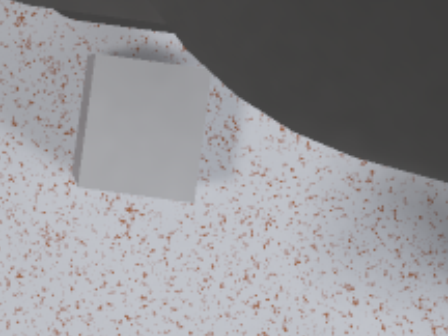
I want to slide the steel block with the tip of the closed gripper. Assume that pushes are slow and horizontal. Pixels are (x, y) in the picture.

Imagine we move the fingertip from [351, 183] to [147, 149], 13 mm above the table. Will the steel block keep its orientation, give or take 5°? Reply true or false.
false
